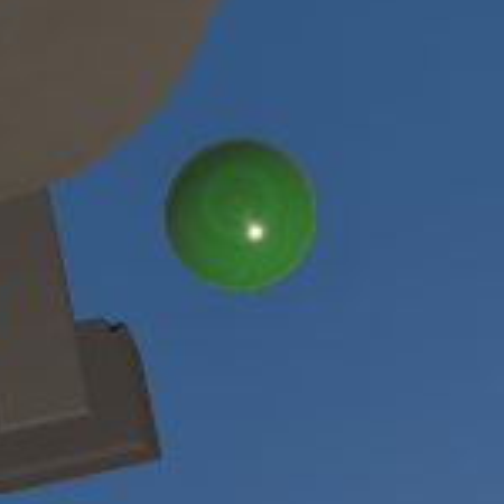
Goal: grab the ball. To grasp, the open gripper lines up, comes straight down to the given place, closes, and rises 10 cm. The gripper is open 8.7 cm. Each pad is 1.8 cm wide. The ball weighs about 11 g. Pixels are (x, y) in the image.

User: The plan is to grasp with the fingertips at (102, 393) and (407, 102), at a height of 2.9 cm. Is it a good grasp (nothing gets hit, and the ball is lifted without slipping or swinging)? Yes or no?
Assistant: No
